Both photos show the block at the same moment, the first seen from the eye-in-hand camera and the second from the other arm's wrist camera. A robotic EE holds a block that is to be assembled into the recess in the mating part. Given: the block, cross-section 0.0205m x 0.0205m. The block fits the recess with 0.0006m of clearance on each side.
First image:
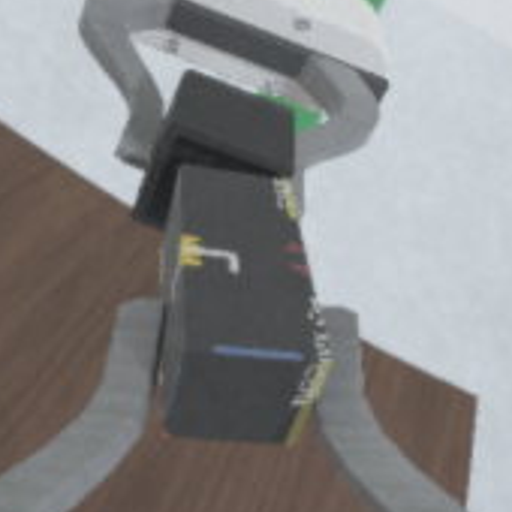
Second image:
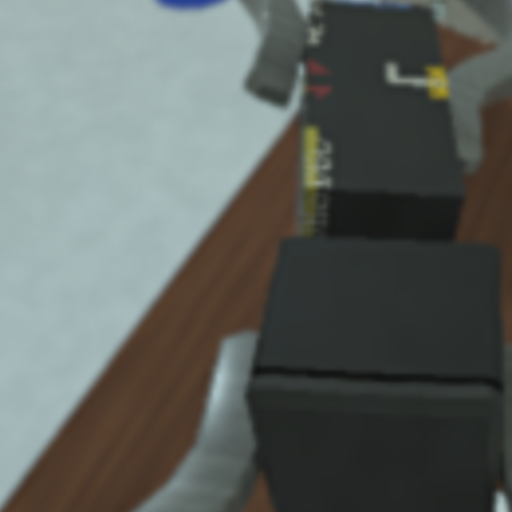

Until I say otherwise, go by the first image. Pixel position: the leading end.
(223, 215)
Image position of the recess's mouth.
(210, 195)
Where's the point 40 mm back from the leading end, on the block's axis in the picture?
(240, 374)
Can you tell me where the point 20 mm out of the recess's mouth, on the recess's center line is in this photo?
(199, 258)
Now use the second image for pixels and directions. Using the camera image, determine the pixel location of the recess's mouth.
(392, 312)
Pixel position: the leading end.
(377, 247)
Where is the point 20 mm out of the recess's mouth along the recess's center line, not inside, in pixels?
(403, 209)
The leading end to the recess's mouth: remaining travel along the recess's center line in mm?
9 mm
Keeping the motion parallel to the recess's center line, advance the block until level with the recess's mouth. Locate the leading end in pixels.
(371, 296)
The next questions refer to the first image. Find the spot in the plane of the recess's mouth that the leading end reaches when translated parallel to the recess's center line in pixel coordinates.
(227, 189)
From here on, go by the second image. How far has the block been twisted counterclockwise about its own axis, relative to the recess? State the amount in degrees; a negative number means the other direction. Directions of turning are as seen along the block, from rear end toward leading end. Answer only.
8
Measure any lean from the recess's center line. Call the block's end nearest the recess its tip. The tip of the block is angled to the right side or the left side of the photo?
It is angled to the right side.
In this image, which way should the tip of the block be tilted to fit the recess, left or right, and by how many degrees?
Left, 8 degrees
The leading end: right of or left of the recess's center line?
left
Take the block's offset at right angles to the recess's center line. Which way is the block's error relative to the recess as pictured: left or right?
Left
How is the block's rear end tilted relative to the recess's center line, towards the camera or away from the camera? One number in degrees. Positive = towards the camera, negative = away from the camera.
1
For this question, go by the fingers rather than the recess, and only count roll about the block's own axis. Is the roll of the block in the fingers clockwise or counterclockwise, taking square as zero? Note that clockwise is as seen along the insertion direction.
clockwise
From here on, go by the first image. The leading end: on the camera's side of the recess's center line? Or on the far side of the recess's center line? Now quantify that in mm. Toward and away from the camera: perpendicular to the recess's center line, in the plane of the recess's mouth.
camera's side, 2 mm
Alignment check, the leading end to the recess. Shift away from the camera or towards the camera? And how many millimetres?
away, 2 mm
